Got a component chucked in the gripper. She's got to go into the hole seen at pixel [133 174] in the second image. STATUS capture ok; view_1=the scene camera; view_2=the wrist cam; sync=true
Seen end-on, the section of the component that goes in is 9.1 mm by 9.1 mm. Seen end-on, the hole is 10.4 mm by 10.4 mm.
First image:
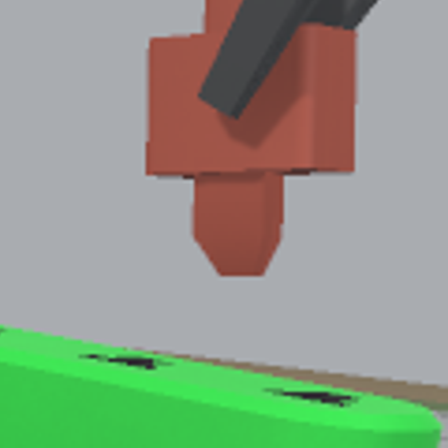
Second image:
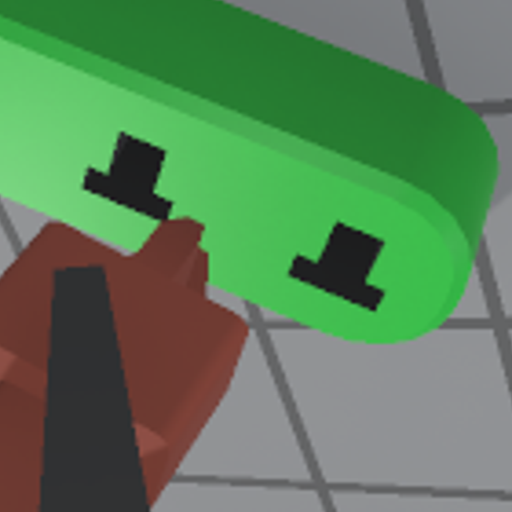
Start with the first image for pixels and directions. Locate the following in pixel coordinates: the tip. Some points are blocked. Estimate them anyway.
[245, 276]
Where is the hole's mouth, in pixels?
[135, 361]
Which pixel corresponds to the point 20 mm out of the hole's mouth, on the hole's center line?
[158, 195]
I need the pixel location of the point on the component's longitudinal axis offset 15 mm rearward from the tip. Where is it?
[248, 149]
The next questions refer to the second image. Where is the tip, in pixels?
[191, 235]
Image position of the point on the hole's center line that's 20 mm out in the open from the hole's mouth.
[65, 295]
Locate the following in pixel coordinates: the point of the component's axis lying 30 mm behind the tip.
[41, 436]
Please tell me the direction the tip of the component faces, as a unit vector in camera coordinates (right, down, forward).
[0.49, -0.58, 0.65]
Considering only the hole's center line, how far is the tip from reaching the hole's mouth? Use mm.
11.6 mm
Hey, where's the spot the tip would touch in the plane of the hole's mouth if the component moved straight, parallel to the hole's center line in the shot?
[226, 165]
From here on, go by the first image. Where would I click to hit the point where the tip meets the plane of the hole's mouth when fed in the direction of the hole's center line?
[231, 372]
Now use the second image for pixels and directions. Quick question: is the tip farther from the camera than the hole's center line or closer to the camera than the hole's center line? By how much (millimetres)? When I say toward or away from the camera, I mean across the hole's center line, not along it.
Closer, 7.5 mm
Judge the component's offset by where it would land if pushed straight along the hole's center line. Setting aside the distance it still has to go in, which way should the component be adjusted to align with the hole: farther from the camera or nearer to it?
Farther
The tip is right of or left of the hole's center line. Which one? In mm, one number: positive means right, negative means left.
8.4
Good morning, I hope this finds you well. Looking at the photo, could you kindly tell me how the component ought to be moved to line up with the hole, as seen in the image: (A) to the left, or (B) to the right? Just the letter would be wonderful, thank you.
A
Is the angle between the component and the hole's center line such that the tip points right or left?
Right
